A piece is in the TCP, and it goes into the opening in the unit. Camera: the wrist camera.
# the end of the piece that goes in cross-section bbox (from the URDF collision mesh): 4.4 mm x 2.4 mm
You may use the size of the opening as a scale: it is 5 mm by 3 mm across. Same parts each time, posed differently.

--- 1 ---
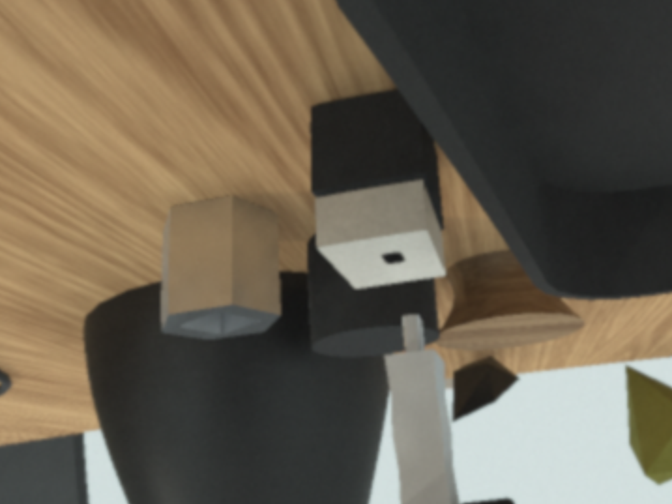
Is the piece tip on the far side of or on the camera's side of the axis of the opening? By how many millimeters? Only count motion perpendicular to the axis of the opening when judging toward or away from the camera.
2.9 mm to the camera's side
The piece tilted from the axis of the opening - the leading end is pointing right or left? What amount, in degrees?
0 degrees
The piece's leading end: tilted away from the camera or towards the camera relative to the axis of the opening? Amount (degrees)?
0 degrees
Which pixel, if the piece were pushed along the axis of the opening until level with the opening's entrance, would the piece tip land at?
(406, 250)

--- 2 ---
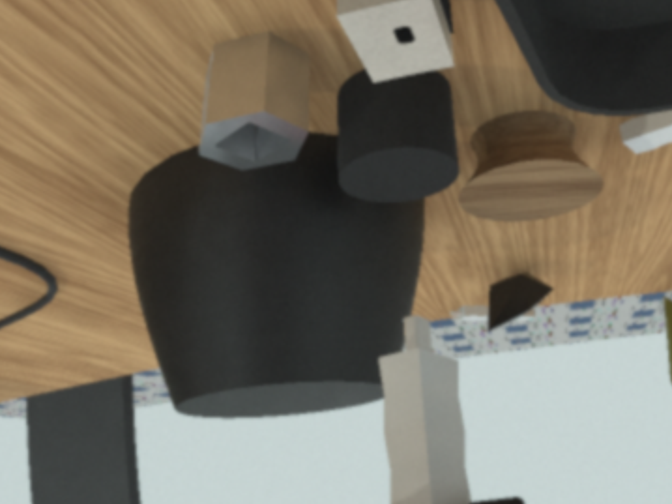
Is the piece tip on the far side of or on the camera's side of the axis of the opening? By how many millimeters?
0.2 mm to the far side
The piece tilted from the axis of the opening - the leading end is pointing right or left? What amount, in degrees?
1 degree right
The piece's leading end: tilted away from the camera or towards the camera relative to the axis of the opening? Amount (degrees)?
3 degrees away
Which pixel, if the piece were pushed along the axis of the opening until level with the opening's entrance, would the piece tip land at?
(397, 36)

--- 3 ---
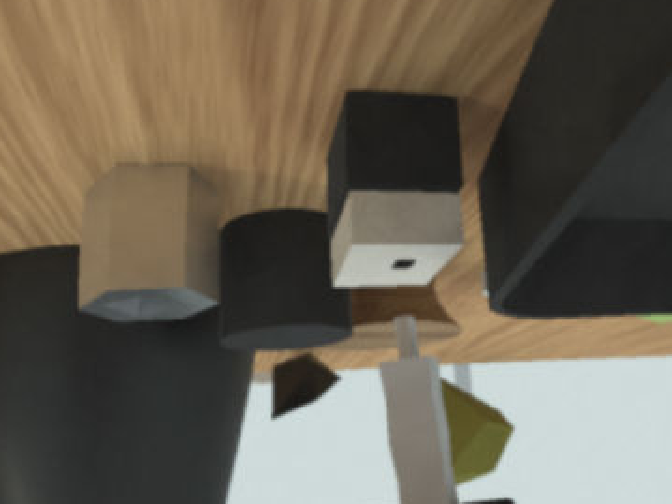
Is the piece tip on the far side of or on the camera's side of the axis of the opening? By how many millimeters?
5.9 mm to the camera's side
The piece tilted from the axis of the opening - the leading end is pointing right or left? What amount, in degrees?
3 degrees left
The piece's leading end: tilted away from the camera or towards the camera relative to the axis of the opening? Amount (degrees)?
4 degrees towards
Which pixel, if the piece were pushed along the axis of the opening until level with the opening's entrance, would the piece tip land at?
(399, 252)

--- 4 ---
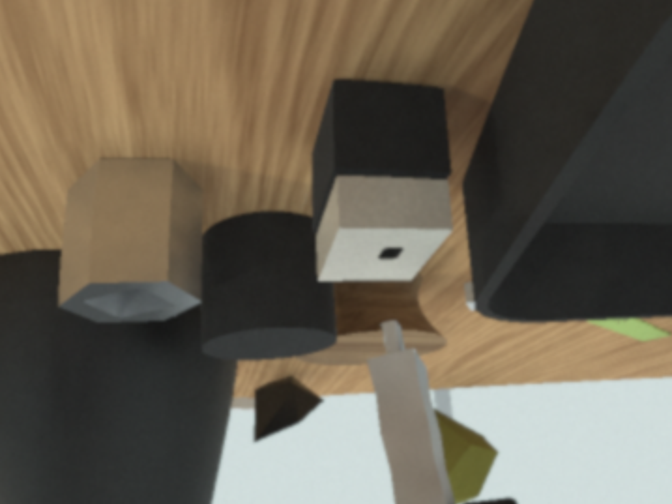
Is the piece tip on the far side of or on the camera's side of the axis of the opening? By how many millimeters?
3.5 mm to the far side
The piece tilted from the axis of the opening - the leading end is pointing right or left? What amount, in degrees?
5 degrees left
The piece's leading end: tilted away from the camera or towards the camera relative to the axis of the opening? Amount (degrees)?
6 degrees away
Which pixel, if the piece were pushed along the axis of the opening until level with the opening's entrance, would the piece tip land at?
(386, 261)

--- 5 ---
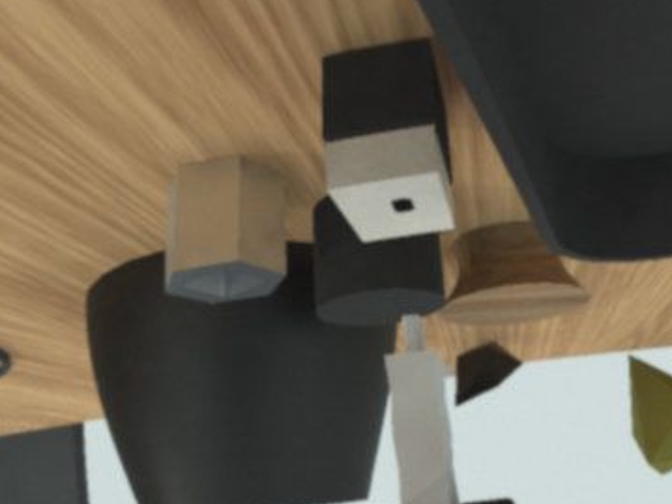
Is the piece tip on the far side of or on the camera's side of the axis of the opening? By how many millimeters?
0.0 mm
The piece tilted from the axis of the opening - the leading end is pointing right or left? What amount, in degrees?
0 degrees
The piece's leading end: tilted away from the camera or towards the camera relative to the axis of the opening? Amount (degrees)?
0 degrees
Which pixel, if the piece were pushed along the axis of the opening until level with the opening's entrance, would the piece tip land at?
(403, 205)

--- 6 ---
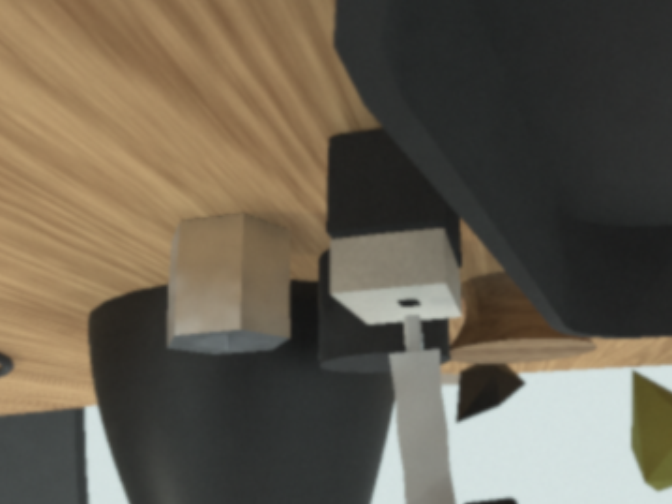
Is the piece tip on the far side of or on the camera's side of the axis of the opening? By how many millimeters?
1.3 mm to the camera's side
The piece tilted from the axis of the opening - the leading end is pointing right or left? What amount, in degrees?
3 degrees left
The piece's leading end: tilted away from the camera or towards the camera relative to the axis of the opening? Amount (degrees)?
2 degrees away
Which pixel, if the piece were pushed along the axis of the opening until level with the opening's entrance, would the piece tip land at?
(411, 301)

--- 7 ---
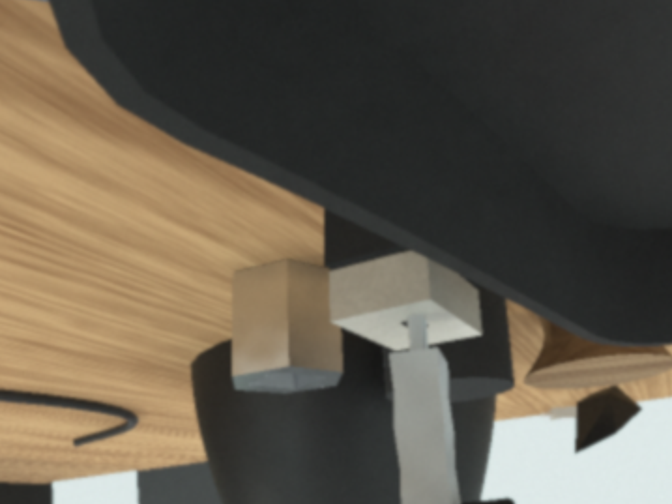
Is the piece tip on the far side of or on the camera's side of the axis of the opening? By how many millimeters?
3.2 mm to the camera's side
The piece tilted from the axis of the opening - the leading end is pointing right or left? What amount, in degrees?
0 degrees
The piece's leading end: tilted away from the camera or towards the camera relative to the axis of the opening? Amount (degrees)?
0 degrees
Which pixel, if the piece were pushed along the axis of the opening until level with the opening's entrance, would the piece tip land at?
(416, 318)

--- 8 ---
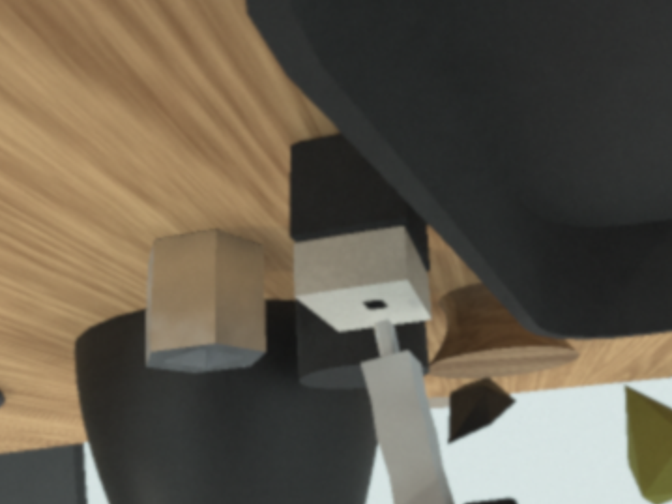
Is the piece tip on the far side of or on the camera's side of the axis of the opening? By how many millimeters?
0.4 mm to the camera's side
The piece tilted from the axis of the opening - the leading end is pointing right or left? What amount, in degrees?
8 degrees left
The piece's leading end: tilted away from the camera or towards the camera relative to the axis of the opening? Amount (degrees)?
2 degrees away
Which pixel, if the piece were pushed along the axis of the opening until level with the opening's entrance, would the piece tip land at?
(382, 303)
